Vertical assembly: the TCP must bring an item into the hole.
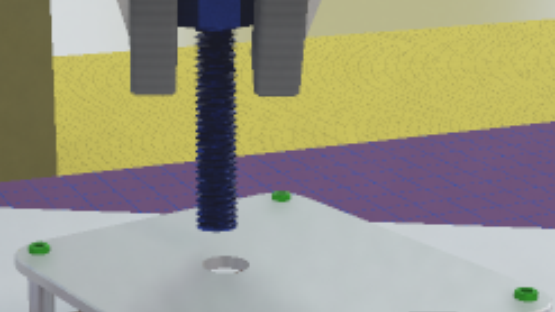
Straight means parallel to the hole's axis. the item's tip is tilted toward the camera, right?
yes

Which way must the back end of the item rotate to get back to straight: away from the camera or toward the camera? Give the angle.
Toward the camera, 7°

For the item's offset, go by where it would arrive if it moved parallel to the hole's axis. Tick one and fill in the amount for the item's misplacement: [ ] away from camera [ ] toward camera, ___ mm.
Away from camera, 7.2 mm

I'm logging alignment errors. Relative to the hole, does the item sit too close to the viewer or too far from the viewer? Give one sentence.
It sits too far from the viewer.

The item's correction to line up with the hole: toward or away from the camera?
Toward

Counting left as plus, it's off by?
1.8 mm
